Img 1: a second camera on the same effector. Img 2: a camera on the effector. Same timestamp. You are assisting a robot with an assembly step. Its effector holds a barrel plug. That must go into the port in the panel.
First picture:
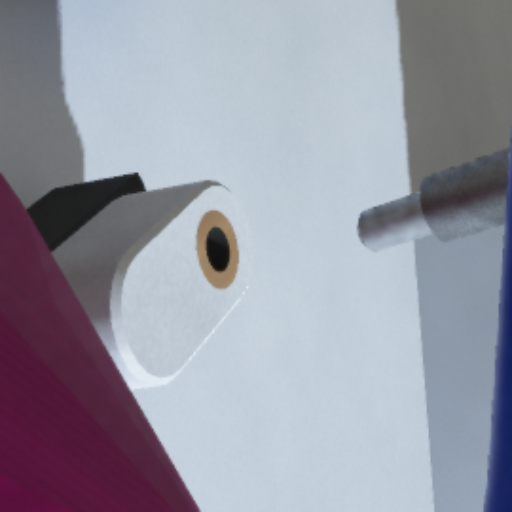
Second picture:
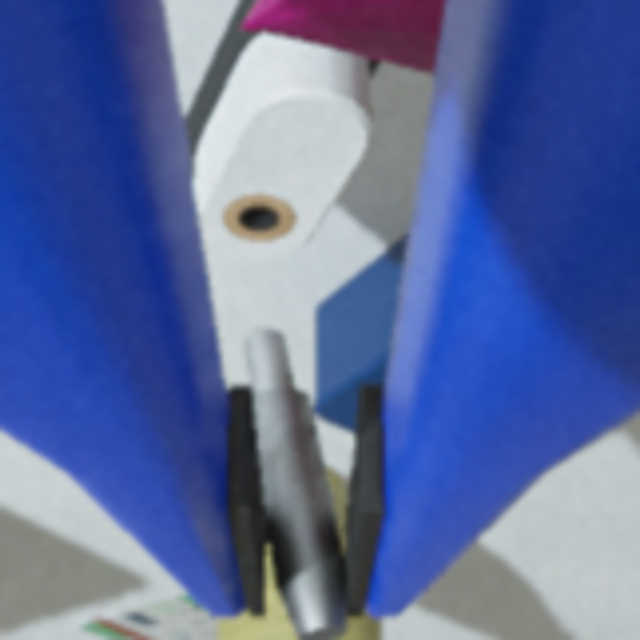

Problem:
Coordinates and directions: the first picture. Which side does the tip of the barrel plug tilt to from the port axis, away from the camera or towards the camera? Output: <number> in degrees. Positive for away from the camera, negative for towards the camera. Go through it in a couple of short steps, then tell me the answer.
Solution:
Tip at [365, 232]
10 mm back along its center line: [431, 210]
If it were straight, that would be at [437, 220]
The difference has a component of 3.2 px towards the camera
At about 2.88 px/mm, that's 3.2 / 2.88 = 1.1 mm
Its tail end leans asin(1.1 / 10) = 6° that way, so its tip points away from the camera
So: 6
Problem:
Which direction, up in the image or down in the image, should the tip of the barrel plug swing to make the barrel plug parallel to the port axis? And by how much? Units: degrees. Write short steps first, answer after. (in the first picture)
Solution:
Tip at [365, 232]
10 mm back along its center line: [431, 210]
If it were straight, that would be at [437, 220]
The difference has a component of 11.0 px up in the image
At about 8.07 px/mm, that's 11.0 / 8.07 = 1.4 mm
Its tail end leans asin(1.4 / 10) = 8° that way, so its tip points down in the image
So: up, 8 degrees
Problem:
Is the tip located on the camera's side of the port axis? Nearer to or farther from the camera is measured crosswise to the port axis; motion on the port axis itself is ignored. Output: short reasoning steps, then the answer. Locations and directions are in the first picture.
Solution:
The first picture: tip at [365, 232], port at [217, 249]
The second picture: tip at [263, 336], port at [259, 218]
Let g be the gap along the axis, d the offset away from the first picture's camera, and s the offset downward in the first picture
s ≈ 1.0 mm
In the first picture it looks 18.5 mm out along the axis: 0.86 g + 0.51 d = 18.5
In the second picture it looks 0.9 mm across the axis (right is positive): -0.66 d - 0.75 s = 0.9
Solving: g = 23.0 mm, d = -2.5 mm
So: yes
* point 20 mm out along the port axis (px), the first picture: [351, 227]
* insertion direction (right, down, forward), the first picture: [-0.93, 0.19, 0.32]
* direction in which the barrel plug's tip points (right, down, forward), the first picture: [-0.86, 0.33, 0.40]
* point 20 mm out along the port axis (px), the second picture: [256, 329]
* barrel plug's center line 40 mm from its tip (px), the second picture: [319, 619]
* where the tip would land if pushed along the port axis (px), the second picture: [266, 206]
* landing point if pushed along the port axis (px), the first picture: [209, 258]
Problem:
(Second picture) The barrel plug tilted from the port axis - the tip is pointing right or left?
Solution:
left
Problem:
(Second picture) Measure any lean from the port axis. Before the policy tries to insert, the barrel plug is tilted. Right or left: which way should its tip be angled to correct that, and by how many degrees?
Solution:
Right, 10 degrees
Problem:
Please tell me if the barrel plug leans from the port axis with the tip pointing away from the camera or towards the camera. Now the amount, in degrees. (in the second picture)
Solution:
0 degrees
